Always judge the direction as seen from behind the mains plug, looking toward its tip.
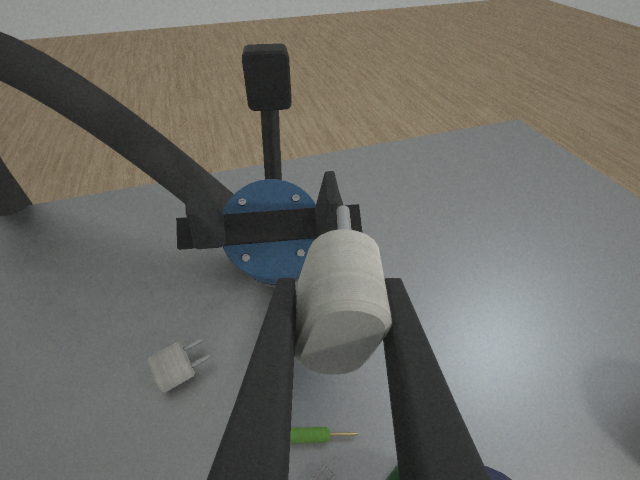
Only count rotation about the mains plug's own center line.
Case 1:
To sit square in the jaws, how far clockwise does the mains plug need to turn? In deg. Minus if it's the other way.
-15
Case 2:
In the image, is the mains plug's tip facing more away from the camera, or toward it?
Away
